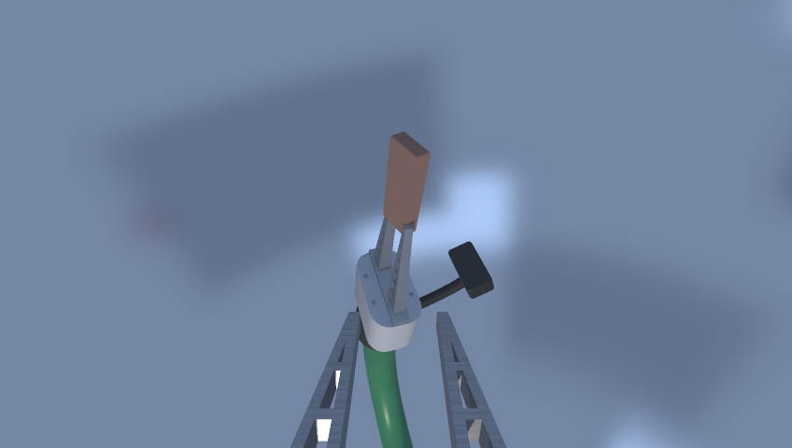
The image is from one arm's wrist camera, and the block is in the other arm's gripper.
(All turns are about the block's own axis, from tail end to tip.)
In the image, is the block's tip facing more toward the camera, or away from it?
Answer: toward
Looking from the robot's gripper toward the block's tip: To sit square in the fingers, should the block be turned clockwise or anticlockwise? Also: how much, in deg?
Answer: anticlockwise, 19.1°
